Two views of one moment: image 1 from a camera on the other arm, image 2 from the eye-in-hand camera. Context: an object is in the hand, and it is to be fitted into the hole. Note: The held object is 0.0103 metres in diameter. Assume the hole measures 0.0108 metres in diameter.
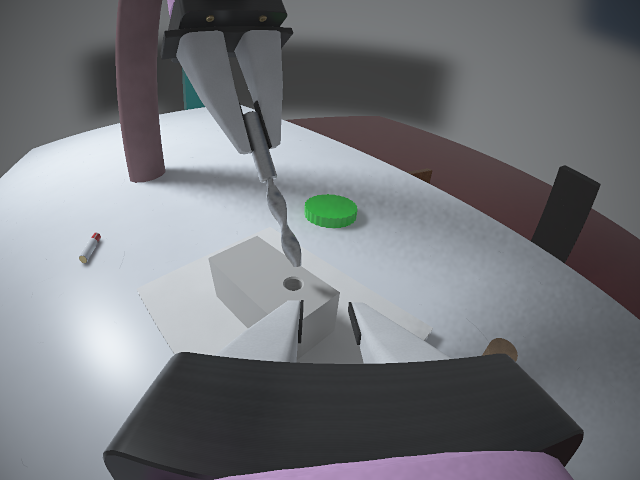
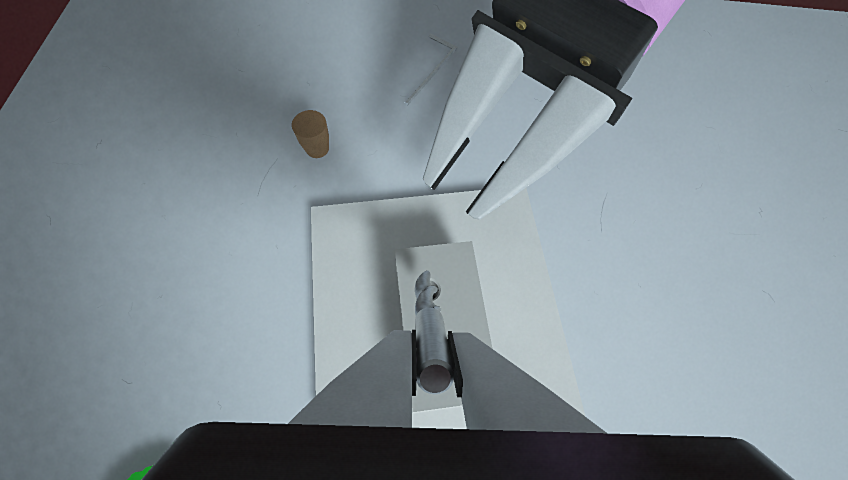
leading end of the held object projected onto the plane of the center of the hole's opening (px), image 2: (424, 288)
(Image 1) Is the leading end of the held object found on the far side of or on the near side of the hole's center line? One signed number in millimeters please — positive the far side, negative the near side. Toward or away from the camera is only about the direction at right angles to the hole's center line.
0.8
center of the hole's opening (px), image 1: (293, 283)
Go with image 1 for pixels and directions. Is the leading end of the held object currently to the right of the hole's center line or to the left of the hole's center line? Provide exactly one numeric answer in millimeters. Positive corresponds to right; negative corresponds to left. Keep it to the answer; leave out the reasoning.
2.1
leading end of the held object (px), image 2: (425, 280)
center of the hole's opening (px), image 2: (428, 289)
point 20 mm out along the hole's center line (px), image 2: (430, 277)
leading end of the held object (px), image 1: (297, 265)
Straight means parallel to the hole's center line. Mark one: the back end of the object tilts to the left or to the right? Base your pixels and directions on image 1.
left
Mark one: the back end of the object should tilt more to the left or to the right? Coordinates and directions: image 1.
right
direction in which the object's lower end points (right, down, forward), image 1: [0.31, 0.95, 0.11]
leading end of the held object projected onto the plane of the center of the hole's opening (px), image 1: (297, 282)
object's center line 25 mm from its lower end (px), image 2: (426, 296)
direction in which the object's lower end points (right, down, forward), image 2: [-0.02, -0.19, 0.98]
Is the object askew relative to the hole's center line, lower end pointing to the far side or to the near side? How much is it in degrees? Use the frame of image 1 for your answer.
29° to the near side
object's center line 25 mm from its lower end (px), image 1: (283, 224)
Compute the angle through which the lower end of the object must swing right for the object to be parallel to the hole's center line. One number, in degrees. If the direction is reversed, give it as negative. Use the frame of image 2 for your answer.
4
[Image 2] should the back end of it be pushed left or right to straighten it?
left
